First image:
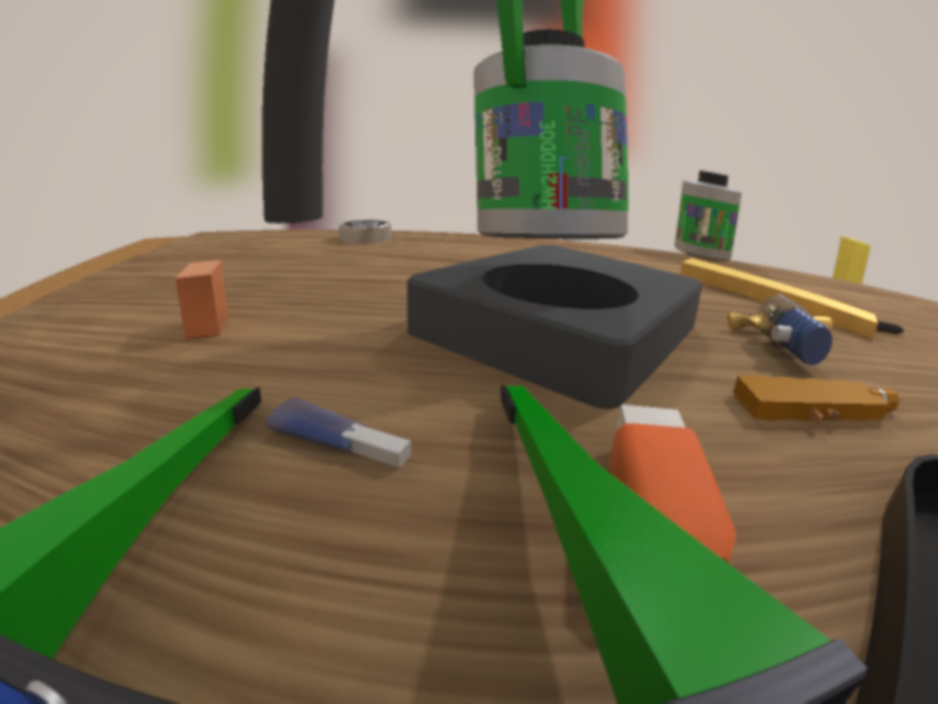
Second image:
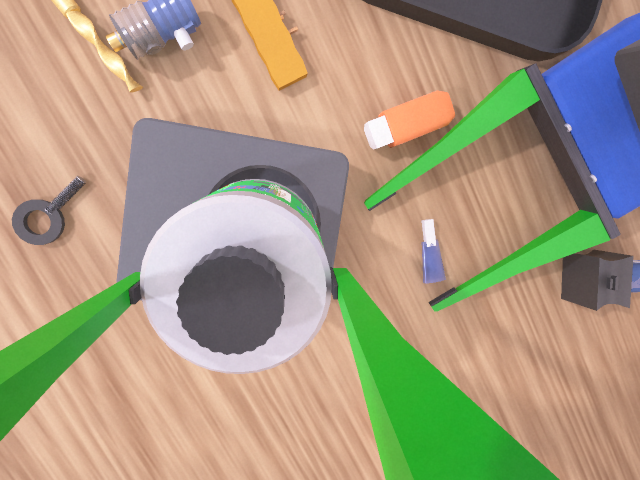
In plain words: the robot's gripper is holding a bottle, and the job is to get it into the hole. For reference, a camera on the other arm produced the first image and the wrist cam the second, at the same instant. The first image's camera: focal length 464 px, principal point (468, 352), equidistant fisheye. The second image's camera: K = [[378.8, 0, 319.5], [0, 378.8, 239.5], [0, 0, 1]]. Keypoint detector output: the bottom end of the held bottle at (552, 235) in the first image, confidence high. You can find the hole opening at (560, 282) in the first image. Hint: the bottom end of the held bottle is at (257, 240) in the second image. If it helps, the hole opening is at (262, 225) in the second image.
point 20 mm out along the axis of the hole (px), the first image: (565, 235)
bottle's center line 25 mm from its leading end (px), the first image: (552, 174)
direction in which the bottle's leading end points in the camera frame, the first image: [0.02, 0.95, 0.30]
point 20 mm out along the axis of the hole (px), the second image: (261, 228)
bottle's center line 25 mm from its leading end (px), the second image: (252, 253)
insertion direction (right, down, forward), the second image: [-0.14, -0.11, 0.98]
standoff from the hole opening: 18.8 mm
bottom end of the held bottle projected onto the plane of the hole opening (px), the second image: (258, 236)
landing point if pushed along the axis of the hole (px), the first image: (548, 278)
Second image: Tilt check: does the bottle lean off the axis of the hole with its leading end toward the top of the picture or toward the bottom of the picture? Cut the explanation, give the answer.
up
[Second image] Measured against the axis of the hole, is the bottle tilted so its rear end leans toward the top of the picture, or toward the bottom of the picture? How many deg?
7.0° down
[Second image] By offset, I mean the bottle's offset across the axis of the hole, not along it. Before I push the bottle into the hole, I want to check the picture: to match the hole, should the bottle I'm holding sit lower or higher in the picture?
higher
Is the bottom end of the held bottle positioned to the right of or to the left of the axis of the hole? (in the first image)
left
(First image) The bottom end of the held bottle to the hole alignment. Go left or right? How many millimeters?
5.3 mm right
